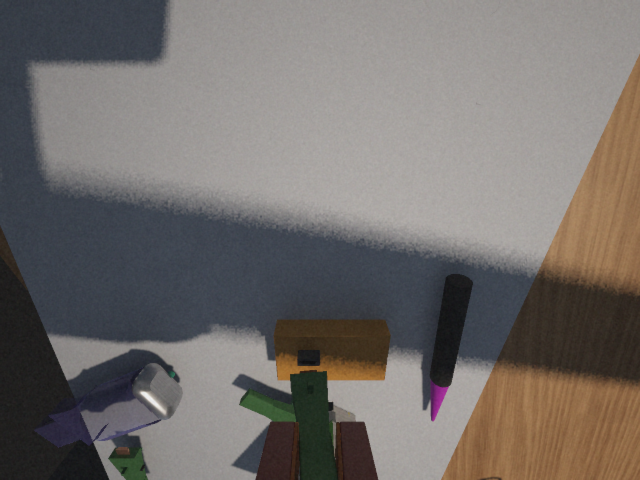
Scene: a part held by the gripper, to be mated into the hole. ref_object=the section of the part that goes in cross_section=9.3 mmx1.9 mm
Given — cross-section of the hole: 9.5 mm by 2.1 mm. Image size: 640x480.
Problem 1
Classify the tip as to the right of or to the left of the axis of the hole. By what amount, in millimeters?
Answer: 0.0 mm

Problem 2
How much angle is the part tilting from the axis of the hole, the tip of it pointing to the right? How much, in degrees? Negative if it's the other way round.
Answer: -6

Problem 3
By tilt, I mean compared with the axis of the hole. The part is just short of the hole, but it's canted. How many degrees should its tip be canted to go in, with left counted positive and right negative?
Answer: -6°

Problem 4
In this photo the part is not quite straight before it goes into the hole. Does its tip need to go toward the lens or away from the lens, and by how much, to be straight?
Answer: Toward the lens, 14°
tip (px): [308, 371]
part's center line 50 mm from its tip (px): [317, 467]
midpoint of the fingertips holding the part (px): [317, 438]
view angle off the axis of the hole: 48°
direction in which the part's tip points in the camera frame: [-0.11, -0.17, 0.98]
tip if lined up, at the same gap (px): [308, 371]
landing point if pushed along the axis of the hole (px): [308, 362]
